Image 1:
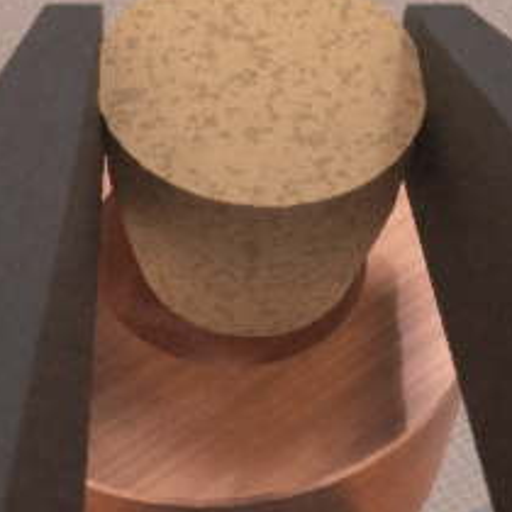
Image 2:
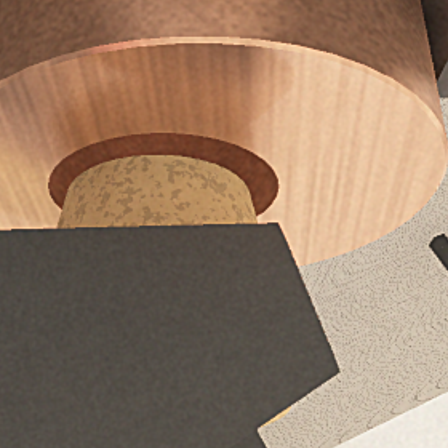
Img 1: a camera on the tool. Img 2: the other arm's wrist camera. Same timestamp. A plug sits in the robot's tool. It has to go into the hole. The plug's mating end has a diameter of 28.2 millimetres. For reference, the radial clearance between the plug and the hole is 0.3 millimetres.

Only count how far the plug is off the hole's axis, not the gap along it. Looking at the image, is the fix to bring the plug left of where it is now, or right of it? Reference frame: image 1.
The fix is to bring it left.
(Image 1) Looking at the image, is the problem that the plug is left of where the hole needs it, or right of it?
It's right of it.
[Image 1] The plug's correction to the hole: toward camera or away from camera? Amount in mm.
Toward camera, 0.7 mm.
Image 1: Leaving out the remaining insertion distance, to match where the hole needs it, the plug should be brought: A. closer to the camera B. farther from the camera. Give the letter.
A
